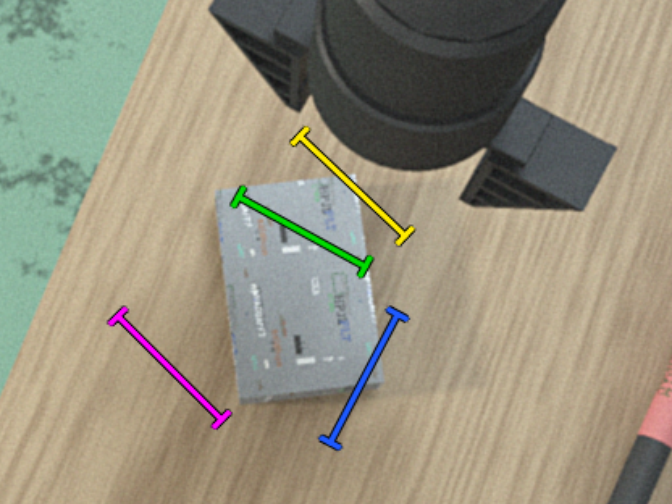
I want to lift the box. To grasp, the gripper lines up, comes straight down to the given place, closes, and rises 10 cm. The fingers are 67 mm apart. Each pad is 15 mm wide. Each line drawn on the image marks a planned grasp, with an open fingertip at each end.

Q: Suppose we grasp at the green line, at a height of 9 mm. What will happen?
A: A finger hits the box on the way in.
